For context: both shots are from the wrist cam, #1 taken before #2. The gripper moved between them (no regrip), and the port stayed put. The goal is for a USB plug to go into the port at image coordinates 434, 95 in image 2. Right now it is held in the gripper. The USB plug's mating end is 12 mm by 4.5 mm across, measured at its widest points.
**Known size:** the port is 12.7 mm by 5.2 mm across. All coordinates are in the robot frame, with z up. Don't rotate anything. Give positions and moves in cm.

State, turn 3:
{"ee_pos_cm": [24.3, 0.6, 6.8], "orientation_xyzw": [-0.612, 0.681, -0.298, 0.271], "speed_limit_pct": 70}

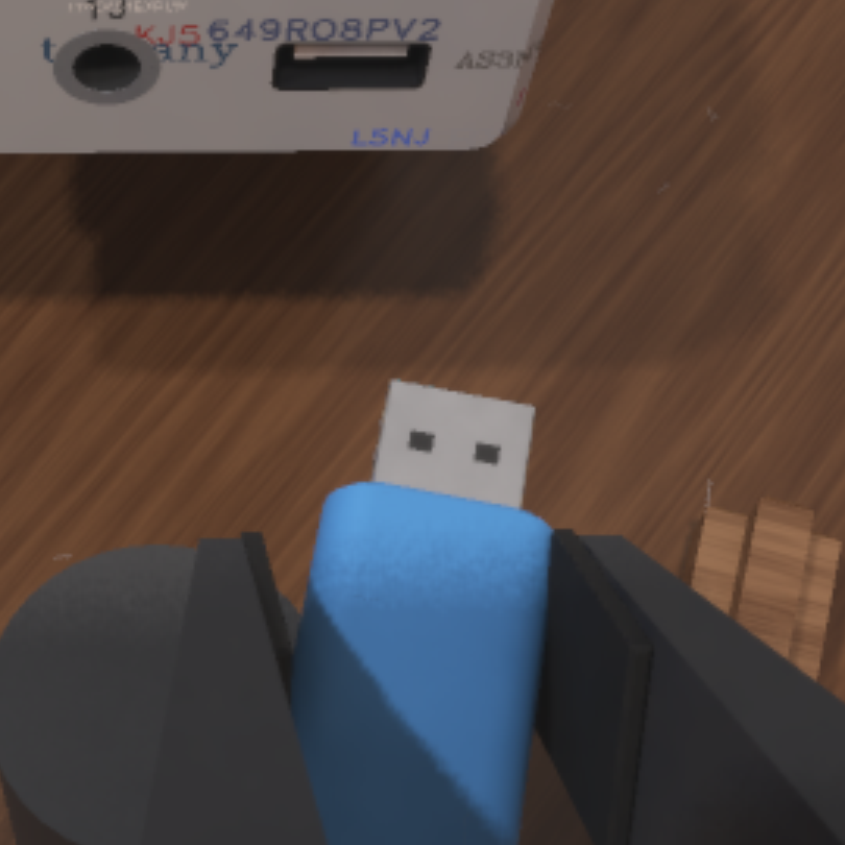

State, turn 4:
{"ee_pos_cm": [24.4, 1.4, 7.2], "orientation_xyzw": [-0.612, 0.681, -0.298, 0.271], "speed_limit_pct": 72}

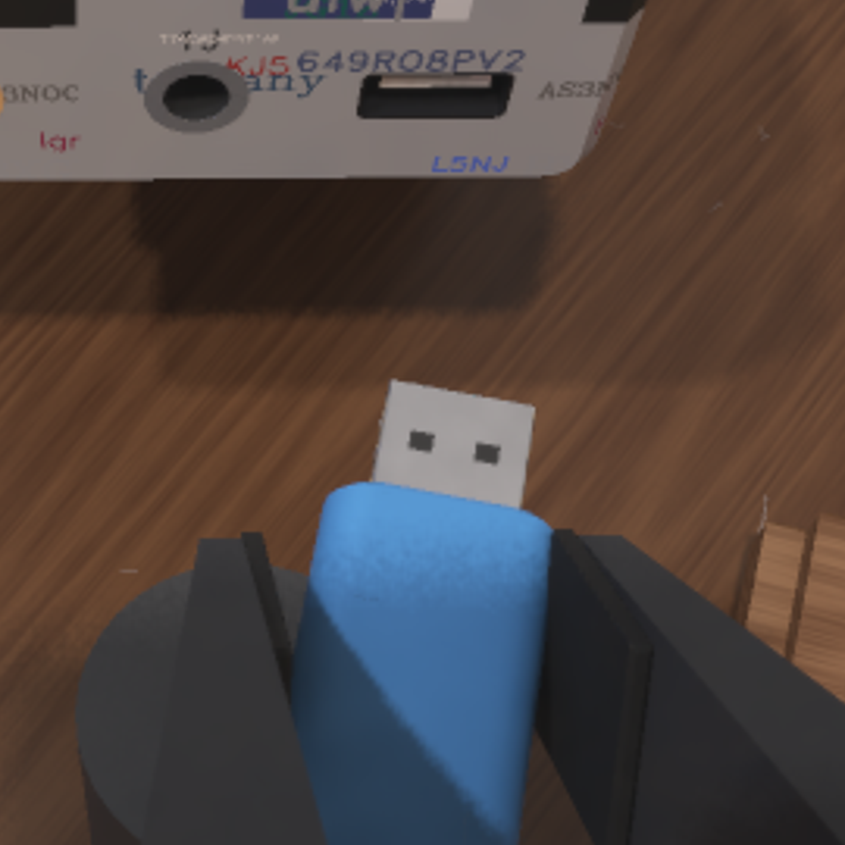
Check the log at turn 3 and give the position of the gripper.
[24.3, 0.6, 6.8]
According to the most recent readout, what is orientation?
[-0.612, 0.681, -0.298, 0.271]
